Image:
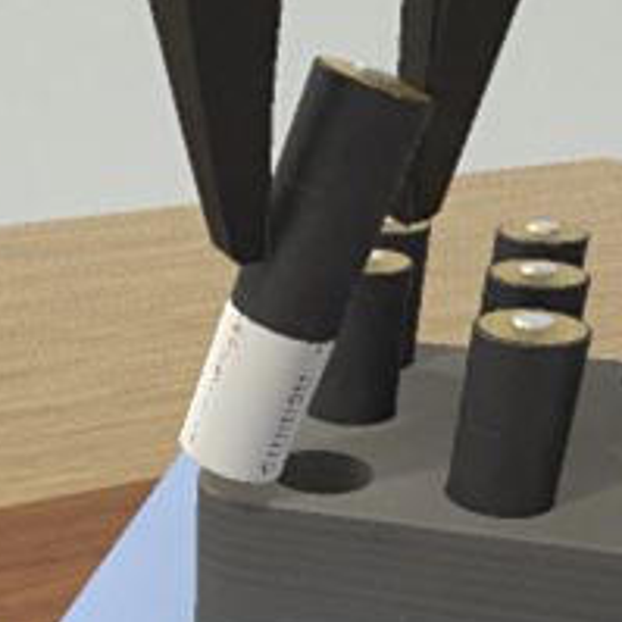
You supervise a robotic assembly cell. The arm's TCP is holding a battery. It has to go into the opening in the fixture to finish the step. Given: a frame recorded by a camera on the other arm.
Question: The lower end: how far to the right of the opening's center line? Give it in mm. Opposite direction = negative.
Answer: -18.7
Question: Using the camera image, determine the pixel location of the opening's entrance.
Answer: [321, 471]
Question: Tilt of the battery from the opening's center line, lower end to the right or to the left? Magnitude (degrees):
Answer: Left, 18°
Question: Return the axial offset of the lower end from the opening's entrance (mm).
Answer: 6.8 mm
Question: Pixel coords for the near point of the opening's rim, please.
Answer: [322, 495]
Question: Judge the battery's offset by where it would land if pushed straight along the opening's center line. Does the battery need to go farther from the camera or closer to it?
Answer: Farther from the camera, by 9.0 mm.
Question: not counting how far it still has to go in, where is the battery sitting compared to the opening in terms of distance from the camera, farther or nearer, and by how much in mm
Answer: nearer, 9.0 mm
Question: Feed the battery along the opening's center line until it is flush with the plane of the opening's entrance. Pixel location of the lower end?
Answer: [228, 486]
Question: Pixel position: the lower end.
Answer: [229, 455]
